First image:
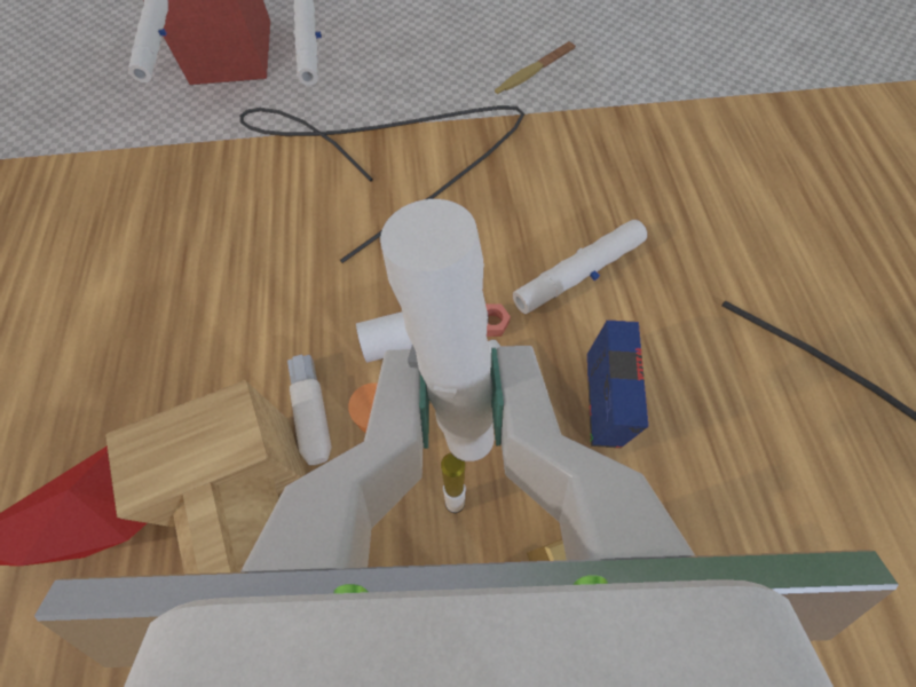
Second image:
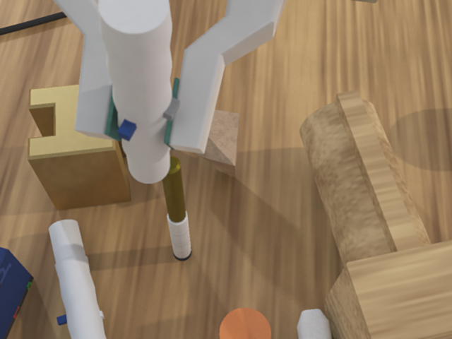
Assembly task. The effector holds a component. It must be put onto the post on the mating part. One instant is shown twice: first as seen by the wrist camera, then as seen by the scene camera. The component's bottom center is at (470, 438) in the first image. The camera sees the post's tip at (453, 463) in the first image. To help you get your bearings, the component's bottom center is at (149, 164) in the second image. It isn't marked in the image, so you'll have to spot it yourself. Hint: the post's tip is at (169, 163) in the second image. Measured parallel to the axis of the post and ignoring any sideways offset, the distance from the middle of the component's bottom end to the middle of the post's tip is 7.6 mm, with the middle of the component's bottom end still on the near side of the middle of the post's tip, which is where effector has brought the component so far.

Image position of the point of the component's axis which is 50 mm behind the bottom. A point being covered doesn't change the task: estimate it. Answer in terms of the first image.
(453, 356)
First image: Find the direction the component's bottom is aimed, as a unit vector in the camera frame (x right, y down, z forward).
[0.09, 0.51, 0.85]
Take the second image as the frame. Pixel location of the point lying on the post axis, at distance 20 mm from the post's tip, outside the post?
(165, 133)
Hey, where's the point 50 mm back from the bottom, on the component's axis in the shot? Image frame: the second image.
(142, 93)
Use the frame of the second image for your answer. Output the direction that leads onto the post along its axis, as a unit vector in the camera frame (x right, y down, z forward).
[-0.02, 0.47, 0.88]
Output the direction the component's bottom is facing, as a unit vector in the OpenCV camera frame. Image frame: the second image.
[-0.09, 0.37, 0.93]
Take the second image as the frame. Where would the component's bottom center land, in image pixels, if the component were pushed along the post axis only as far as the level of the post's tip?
(151, 175)
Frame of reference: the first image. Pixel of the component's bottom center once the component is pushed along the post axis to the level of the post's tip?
(469, 444)
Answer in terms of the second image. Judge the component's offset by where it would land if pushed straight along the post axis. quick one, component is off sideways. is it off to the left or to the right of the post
to the left
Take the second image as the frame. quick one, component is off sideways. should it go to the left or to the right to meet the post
to the right
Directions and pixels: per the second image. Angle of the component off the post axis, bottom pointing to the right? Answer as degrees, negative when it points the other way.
-3
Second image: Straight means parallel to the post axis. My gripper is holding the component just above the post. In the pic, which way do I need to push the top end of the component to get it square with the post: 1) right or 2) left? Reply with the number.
2
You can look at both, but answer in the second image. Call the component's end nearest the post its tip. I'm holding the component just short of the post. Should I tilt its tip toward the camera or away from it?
Toward the camera.
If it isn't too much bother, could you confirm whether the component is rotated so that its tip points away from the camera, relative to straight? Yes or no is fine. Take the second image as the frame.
Yes
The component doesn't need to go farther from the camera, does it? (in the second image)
Yes, it does.
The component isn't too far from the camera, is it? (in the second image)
No, it isn't.
